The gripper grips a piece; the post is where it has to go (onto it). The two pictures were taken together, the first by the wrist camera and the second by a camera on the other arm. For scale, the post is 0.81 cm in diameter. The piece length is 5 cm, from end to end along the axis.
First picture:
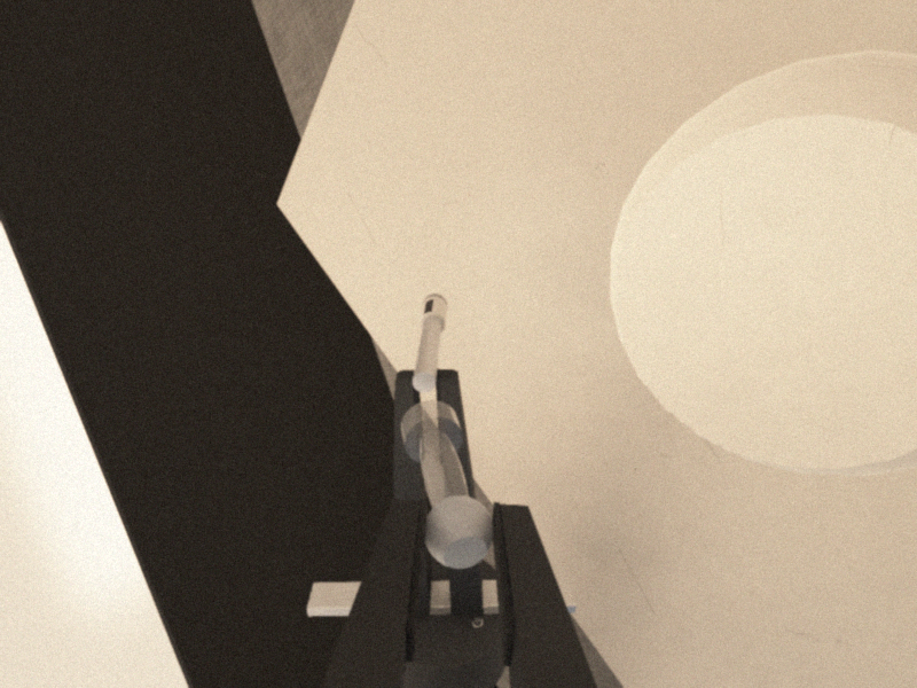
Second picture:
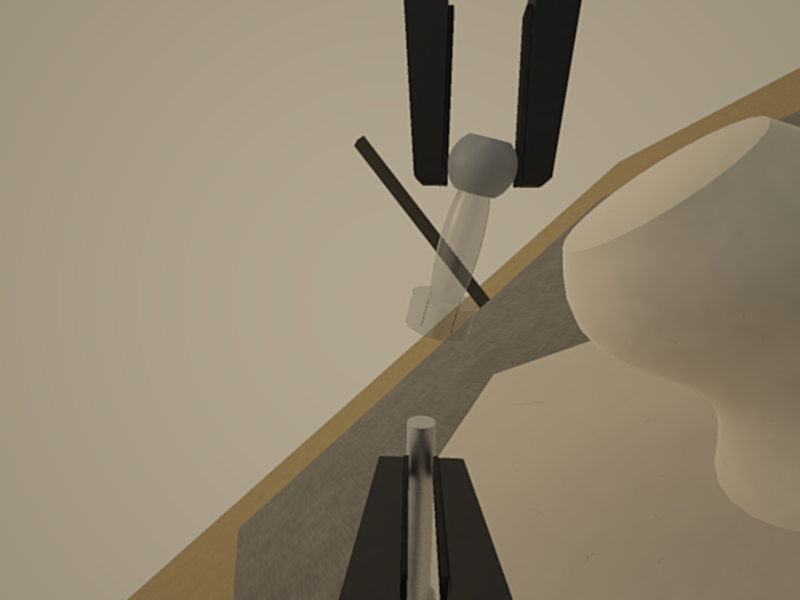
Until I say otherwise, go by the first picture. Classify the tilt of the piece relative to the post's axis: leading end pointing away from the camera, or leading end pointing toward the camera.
Toward

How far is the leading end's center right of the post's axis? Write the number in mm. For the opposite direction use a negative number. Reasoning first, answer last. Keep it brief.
Leading end at (428, 423), post at (424, 382)
Gap along the axis ≈ 27.3 mm
Pushed straight on, it lands at (433, 382)
Its miss has a component of 9.2 px right
Scale that way ≈ 2.86 px/mm
Offset = 9.2 / 2.86 = 3.2 mm
Answer: 3.2

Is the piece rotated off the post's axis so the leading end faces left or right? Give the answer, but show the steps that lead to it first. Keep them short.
Leading end at (428, 423)
50 mm back along its center line: (464, 552)
If it were straight, that would be at (416, 538)
The difference has a component of 50.9 px right
At about 4.36 px/mm, that's 50.9 / 4.36 = 11.7 mm
Its back end leans asin(11.7 / 50) = 14° that way, so its leading end points left
Answer: Left

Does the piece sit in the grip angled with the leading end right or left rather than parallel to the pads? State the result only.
Left

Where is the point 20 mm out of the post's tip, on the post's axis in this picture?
(420, 410)

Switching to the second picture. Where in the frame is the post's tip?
(421, 421)

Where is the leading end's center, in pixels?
(436, 328)

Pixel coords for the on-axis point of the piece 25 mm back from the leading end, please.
(461, 239)

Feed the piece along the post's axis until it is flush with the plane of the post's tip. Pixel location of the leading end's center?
(433, 422)

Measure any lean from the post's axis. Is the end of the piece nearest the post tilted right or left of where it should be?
left

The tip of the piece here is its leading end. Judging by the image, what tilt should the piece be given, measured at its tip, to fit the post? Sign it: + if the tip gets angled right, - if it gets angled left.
13°
